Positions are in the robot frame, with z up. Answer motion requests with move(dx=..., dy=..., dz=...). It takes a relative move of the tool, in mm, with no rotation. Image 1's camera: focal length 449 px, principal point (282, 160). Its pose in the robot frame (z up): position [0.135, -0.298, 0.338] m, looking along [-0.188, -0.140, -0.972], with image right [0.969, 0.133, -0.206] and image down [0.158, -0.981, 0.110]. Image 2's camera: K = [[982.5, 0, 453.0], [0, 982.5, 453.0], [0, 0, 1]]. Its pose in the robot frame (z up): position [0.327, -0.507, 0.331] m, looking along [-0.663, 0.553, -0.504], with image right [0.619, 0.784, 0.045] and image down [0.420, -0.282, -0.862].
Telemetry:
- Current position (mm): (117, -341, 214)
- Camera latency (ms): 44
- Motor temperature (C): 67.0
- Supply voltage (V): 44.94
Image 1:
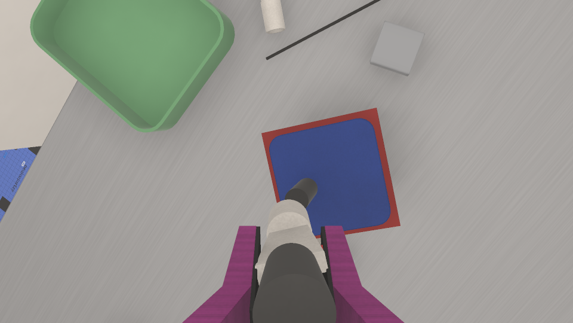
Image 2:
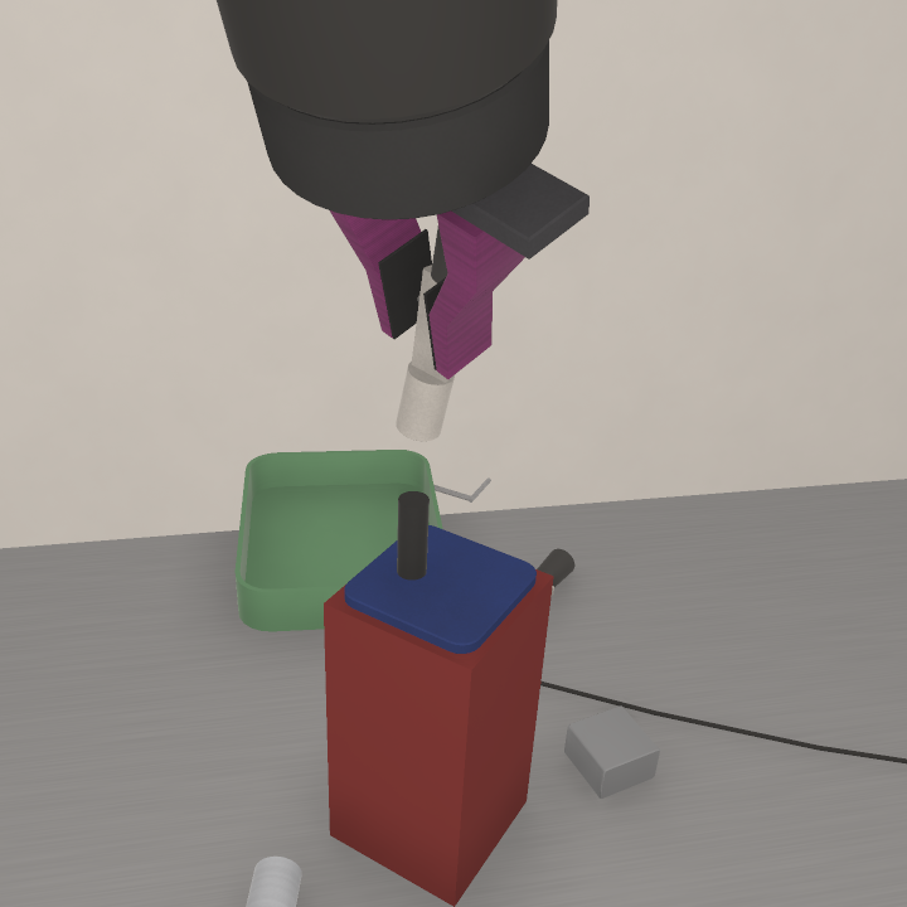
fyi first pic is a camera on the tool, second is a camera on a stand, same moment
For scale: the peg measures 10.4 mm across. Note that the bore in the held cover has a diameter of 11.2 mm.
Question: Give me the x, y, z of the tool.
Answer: (117, -341, 214)
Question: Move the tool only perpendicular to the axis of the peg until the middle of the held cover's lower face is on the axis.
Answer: move(dx=-2, dy=1, dz=0)
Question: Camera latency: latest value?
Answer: 44 ms
